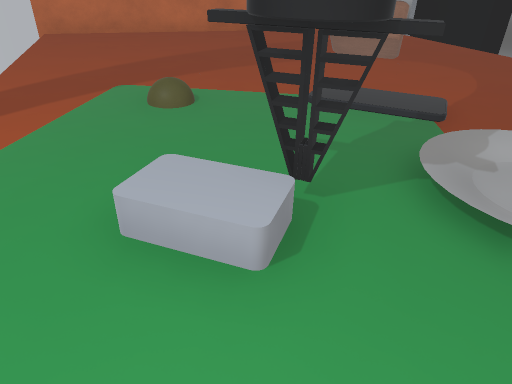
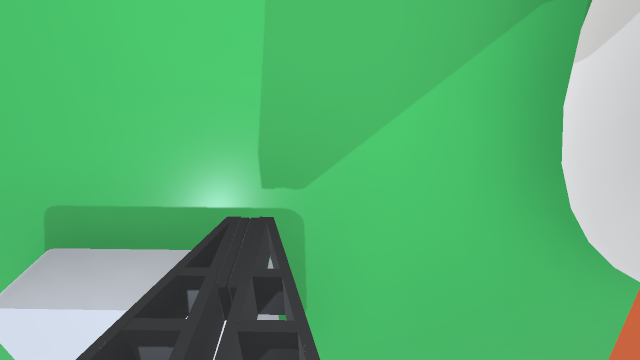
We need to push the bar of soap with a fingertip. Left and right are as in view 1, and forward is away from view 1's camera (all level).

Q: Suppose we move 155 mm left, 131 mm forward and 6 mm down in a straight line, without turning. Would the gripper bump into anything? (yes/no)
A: no
